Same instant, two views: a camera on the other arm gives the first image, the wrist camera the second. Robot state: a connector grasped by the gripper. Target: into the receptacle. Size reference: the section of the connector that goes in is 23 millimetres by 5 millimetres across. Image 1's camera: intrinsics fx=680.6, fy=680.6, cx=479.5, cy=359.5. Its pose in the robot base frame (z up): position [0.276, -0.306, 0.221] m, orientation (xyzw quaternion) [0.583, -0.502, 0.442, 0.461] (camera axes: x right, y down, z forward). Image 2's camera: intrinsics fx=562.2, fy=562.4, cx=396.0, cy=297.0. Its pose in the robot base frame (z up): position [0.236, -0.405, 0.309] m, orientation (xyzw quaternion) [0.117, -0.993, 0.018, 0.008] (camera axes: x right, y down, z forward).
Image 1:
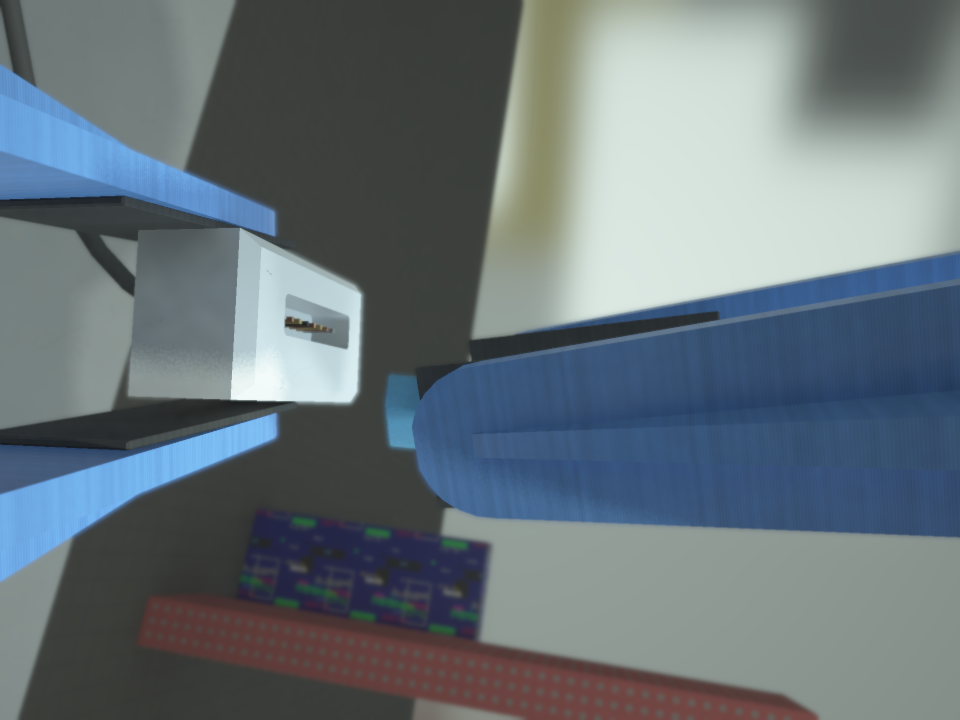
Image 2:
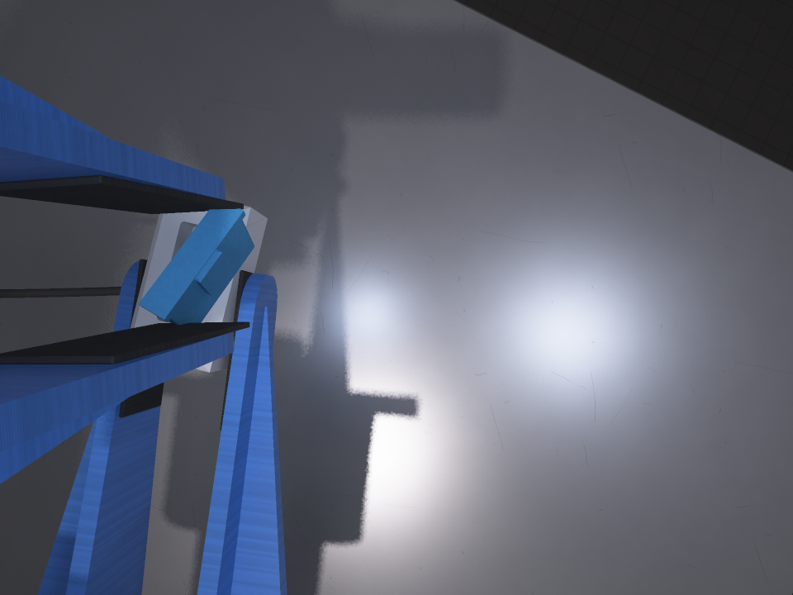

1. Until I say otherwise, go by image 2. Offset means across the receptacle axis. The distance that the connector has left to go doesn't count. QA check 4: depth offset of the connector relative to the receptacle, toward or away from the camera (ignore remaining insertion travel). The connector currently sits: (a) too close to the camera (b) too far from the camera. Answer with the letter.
a
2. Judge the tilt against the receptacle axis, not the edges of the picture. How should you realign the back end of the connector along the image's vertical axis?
Tilt it down
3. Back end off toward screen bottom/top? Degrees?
Toward screen top, 14°
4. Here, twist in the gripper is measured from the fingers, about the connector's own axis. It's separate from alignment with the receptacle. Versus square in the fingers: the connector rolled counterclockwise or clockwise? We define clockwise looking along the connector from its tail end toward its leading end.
clockwise
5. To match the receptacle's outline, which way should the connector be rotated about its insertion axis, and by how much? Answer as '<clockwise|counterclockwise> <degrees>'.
counterclockwise 16
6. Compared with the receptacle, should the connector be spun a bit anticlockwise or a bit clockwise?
anticlockwise
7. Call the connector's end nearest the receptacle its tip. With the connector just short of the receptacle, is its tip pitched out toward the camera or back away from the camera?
Back away from the camera
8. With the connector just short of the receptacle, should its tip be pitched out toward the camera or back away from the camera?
Out toward the camera
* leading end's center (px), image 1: (388,413)
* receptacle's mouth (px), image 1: (320,324)
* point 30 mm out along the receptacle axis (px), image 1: (515,326)
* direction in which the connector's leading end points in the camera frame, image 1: [-0.99, -0.10, -0.07]
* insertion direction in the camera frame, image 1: [-0.98, -0.02, 0.18]
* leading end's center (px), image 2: (214,284)
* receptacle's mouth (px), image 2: (180,272)
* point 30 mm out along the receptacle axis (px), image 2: (107,257)
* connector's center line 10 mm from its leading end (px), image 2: (202,268)
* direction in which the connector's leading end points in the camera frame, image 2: [-0.07, 0.28, 0.96]
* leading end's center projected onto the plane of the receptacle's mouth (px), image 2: (233,287)
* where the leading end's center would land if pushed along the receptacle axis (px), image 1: (315,411)
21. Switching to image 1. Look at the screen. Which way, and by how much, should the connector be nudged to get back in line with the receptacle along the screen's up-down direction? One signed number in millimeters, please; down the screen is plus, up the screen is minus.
-13.1 mm
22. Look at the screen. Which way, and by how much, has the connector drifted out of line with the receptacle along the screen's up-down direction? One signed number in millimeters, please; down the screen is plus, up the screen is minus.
+13.1 mm
